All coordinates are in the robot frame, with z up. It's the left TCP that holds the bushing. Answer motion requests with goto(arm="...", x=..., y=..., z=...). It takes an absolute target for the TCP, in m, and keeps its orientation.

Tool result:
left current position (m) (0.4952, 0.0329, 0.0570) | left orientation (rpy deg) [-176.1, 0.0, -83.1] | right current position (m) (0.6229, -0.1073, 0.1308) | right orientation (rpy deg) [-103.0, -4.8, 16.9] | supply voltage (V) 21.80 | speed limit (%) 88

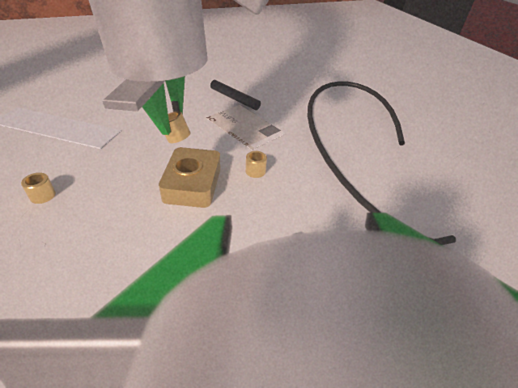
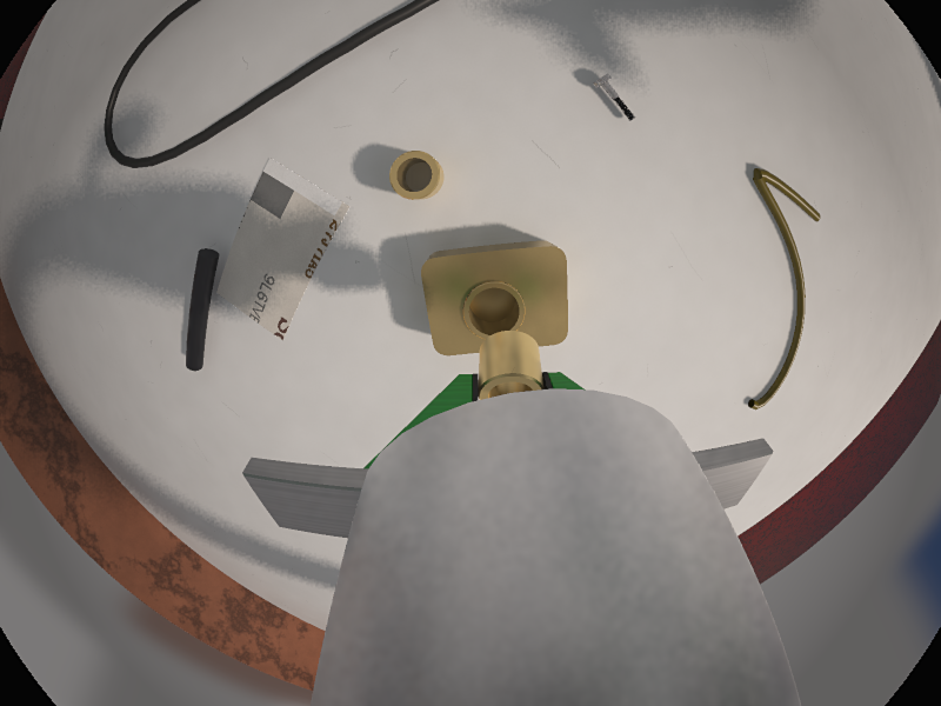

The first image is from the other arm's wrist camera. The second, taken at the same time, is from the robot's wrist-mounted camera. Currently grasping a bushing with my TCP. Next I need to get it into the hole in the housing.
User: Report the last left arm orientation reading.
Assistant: [-176.1, 0.0, -83.1]
